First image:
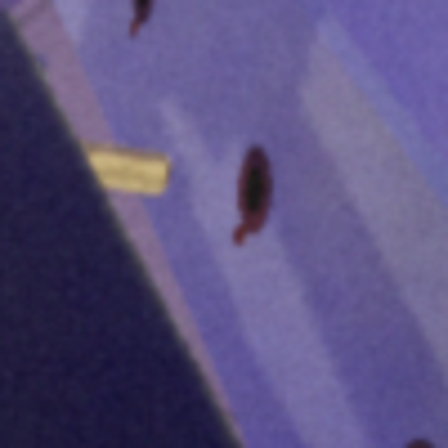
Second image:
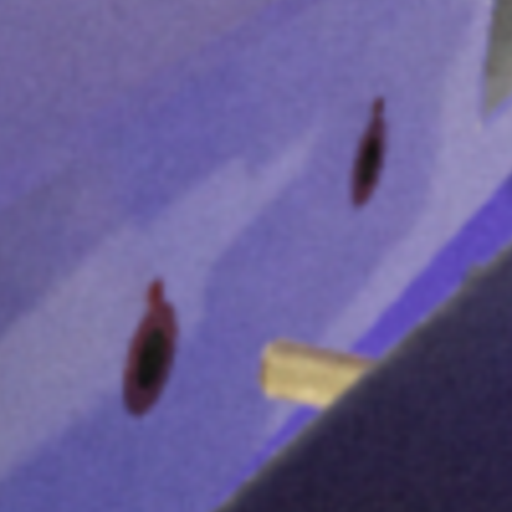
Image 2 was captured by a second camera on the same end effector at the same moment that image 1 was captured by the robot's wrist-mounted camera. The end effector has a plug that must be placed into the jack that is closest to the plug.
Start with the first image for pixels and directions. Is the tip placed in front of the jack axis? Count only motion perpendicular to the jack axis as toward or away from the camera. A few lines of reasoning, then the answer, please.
The first image: tip at (167, 175), jack at (254, 189)
The second image: tip at (264, 365), jack at (150, 358)
Let g be the gap along the axis, d the offset away from the first image's camera, and s the offset downward in the first image
s ≈ -1.2 mm
In the first image it looks 7.8 mm out along the axis: 0.93 g + 0.38 d = 7.8
In the second image it looks -1.7 mm across the axis (down is positive): -0.91 d - 0.42 s = -1.7
Solving: g = 7.4 mm, d = 2.4 mm
Answer: no
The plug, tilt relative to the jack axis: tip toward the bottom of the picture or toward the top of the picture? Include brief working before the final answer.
Tip at (167, 175)
10 mm back along its center line: (58, 158)
If it were straight, that would be at (60, 172)
The difference has a component of 13.6 px toward the top of the picture
At about 11.19 px/mm, that's 13.6 / 11.19 = 1.2 mm
Its back end leans asin(1.2 / 10) = 7° that way, so its tip points toward the bottom of the picture
Answer: down
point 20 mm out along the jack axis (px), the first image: (38, 185)
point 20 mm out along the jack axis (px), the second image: (419, 436)
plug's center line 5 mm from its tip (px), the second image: (334, 380)
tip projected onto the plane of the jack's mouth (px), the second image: (168, 337)
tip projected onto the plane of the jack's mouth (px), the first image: (244, 176)
